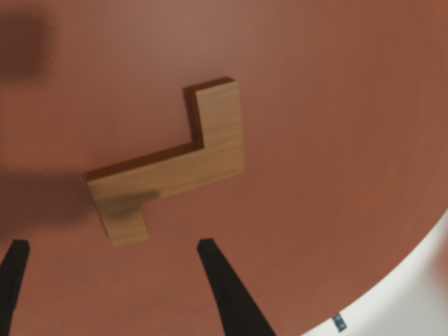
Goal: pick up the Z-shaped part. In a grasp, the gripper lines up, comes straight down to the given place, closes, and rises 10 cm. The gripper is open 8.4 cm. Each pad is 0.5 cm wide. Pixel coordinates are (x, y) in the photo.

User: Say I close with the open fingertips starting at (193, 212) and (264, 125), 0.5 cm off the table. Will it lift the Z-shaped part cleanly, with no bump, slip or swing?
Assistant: No
